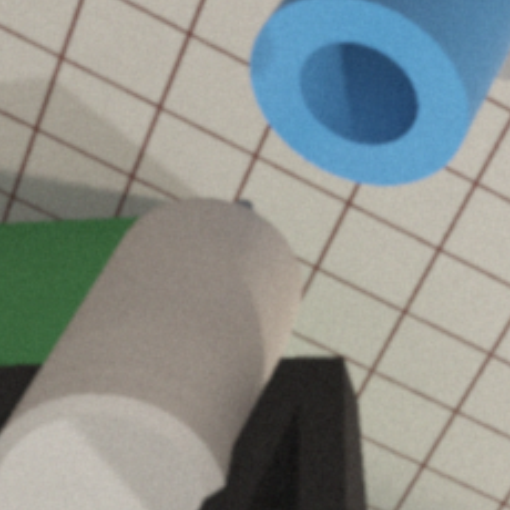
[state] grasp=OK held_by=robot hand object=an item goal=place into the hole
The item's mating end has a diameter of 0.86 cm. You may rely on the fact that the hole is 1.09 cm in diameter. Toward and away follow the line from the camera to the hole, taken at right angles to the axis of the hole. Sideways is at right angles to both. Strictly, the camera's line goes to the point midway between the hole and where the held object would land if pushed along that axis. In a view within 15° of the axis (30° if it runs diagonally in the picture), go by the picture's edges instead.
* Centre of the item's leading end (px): [244, 207]
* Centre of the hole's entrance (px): [359, 94]
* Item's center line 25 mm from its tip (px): [199, 303]
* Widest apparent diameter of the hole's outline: 127 px
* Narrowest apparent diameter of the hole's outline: 94 px
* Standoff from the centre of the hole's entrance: 2.7 mm
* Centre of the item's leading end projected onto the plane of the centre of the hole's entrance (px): [254, 191]
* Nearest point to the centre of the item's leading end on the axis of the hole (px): [349, 110]
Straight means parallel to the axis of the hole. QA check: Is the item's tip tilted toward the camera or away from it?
The tip is tilted 22° away from the camera.
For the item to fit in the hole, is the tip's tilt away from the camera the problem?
Yes
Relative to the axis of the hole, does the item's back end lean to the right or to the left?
Right
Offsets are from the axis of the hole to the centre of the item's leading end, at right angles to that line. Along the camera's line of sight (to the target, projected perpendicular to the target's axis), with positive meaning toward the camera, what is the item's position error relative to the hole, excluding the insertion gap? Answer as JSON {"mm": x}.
{"mm": -16.5}
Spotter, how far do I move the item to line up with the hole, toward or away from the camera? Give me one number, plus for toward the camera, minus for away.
+16.5 mm
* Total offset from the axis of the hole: 16.8 mm
